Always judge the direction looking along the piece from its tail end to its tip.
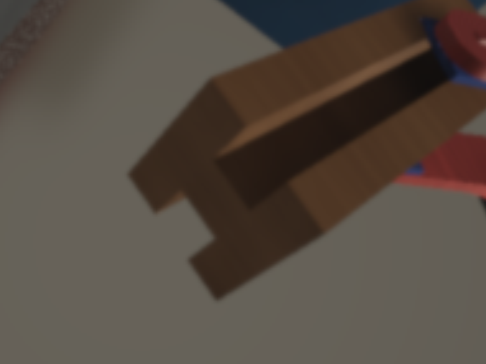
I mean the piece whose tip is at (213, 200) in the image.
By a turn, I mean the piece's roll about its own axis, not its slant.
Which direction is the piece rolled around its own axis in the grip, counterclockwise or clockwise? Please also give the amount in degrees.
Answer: counterclockwise, 4°

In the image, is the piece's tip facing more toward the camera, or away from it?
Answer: toward

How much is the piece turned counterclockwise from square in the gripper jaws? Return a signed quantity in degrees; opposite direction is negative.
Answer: 4
